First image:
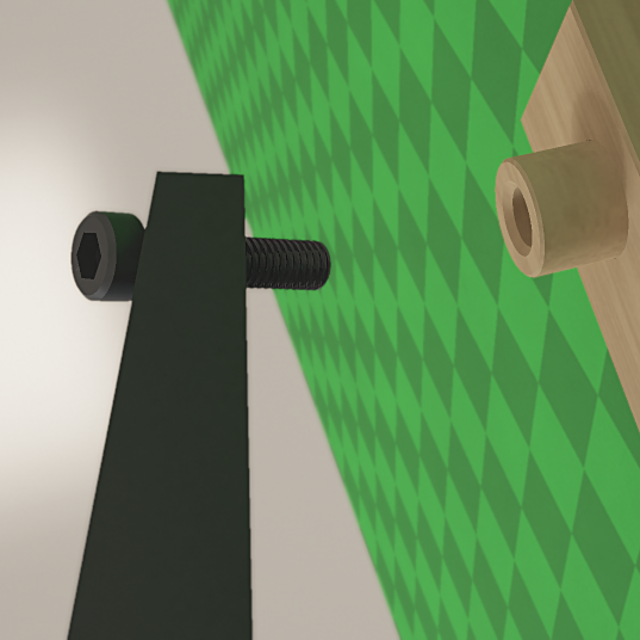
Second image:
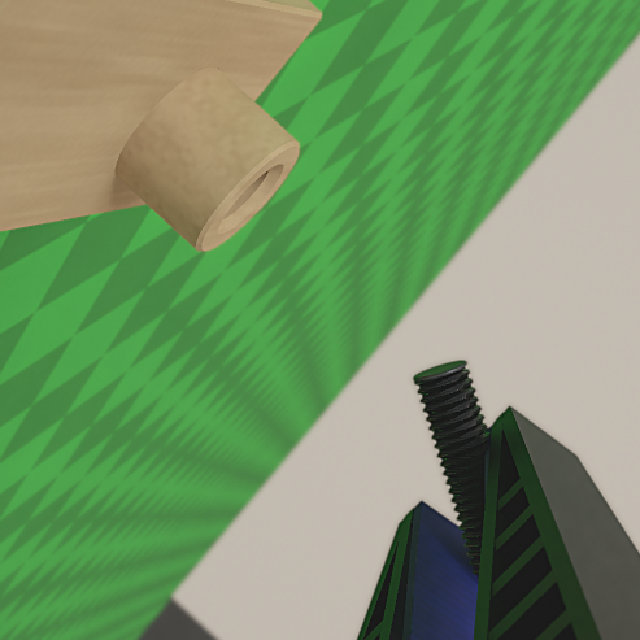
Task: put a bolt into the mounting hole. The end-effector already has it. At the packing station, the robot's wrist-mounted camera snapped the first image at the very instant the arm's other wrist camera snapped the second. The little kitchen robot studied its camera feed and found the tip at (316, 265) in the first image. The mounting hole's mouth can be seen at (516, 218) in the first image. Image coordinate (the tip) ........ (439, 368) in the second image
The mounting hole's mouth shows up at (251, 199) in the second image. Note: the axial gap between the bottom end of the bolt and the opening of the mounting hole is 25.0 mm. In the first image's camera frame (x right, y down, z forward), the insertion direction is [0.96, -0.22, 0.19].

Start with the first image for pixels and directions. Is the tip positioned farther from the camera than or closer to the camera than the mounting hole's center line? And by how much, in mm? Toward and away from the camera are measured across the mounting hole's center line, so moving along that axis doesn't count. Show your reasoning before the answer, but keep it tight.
The first image: tip at (316, 265), mounting hole at (516, 218)
The second image: tip at (439, 368), mounting hole at (251, 199)
Let g be the gap along the axis, d the offset away from the first image's camera, and s the offset downward in the first image
s ≈ 0.1 mm
In the first image it looks 23.7 mm out along the axis: 0.95 g + 0.32 d = 23.7
In the second image it looks -0.3 mm across the axis (down is positive): -1.0 d - 0.1 s = -0.3
Solving: g = 24.8 mm, d = 0.3 mm
Answer: 0.3 mm farther
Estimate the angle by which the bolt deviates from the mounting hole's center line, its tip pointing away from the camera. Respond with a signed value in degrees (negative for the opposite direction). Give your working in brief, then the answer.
If it were straight, the bolt would be seen about 80° from end-on
It's seen about 52° from end-on
Its tail end leans 80 - 52 = 28° closer to the camera, so its tip points farther from the camera
Answer: +28
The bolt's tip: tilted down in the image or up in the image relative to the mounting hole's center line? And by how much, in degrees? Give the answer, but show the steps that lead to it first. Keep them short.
Tip at (316, 265)
20 mm back along its center line: (167, 259)
If it were straight, that would be at (146, 304)
The difference has a component of 38.4 px up in the image
At about 9.13 px/mm, that's 38.4 / 9.13 = 4.2 mm
Its tail end leans asin(4.2 / 20) = 12° that way, so its tip points down in the image
Answer: 12 degrees down
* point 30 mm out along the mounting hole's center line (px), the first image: (274, 274)
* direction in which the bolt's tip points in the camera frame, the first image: [0.77, 0.02, 0.64]
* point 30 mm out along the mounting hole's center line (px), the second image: (474, 405)
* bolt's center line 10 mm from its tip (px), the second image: (468, 463)
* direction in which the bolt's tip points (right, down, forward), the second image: [-0.29, -0.94, -0.15]
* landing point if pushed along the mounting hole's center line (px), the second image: (252, 196)
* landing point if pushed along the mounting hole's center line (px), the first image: (516, 219)
